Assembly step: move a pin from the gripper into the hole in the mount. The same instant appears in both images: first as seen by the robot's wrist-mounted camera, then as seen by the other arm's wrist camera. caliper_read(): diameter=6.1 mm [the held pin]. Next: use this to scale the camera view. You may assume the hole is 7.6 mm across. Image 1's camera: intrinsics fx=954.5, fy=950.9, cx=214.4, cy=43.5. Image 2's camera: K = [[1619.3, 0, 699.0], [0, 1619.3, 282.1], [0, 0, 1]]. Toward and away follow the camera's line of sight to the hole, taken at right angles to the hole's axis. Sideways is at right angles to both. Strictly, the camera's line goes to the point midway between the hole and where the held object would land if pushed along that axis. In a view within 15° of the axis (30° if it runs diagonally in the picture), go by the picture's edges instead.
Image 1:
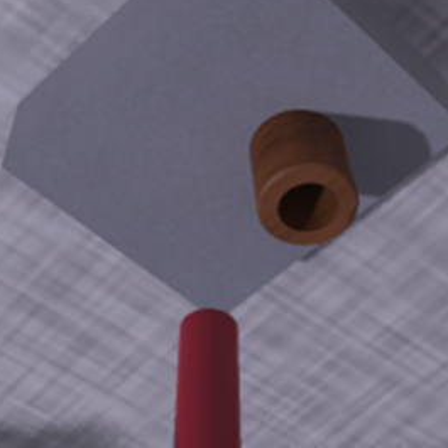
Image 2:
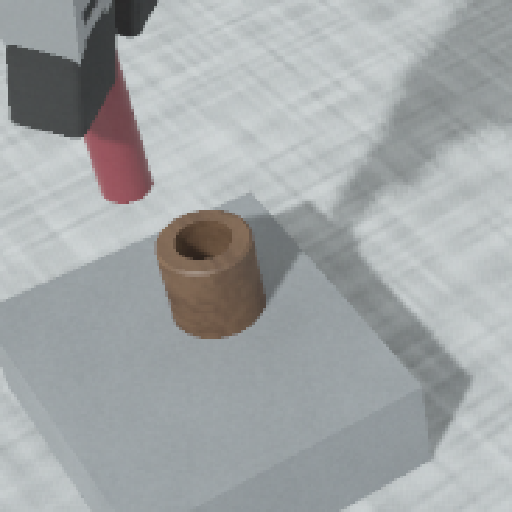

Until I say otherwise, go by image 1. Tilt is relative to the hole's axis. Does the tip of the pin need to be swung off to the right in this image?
No.

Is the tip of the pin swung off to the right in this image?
Yes.

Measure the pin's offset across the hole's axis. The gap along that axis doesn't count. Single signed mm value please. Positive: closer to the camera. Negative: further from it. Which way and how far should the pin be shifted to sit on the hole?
-2.9

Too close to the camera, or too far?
Too close.

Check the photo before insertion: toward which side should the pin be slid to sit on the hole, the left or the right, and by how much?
The right, 12.7 mm
